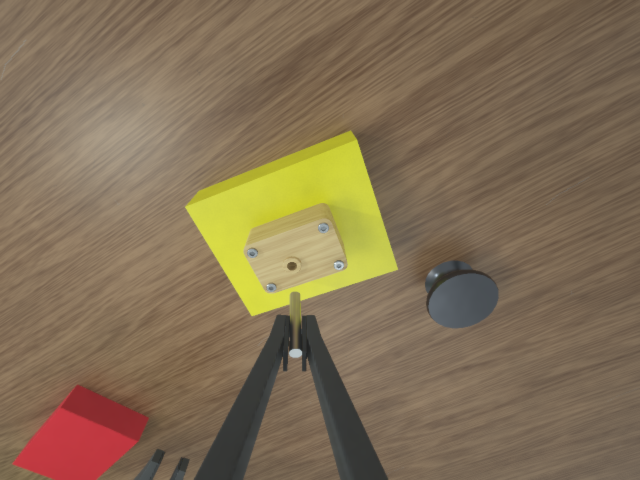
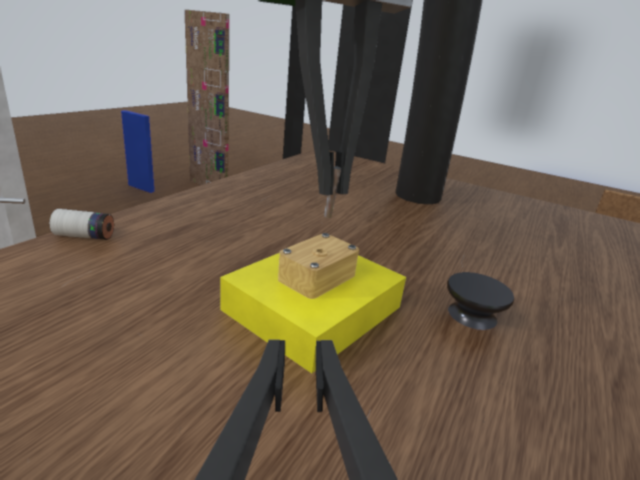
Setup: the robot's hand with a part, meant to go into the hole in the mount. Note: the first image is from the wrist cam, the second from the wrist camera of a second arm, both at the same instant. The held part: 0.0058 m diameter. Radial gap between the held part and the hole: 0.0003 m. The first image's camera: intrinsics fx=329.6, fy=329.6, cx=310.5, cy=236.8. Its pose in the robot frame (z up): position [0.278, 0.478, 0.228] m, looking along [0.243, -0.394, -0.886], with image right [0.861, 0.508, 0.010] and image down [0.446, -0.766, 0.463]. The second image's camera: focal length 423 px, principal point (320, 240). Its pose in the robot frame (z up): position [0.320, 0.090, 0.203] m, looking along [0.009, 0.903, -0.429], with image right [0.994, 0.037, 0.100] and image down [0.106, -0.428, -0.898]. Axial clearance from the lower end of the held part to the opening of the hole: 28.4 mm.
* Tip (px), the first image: (295, 295)
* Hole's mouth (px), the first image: (292, 266)
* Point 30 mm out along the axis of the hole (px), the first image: (289, 296)
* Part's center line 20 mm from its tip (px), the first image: (295, 323)
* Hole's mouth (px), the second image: (320, 250)
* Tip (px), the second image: (327, 216)
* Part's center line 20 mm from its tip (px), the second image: (332, 191)
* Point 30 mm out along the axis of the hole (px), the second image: (324, 214)
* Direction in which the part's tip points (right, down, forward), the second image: [-0.17, 0.87, 0.47]
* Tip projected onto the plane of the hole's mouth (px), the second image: (323, 250)
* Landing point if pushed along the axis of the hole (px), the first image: (296, 266)
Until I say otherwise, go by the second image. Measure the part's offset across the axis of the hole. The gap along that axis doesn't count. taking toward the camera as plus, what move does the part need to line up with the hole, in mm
+1 mm
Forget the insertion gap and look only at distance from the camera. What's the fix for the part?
Move it toward the camera.
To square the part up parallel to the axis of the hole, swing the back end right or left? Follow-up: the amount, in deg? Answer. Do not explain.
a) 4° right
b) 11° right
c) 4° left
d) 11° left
c
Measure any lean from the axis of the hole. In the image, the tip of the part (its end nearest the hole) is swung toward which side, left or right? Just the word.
left
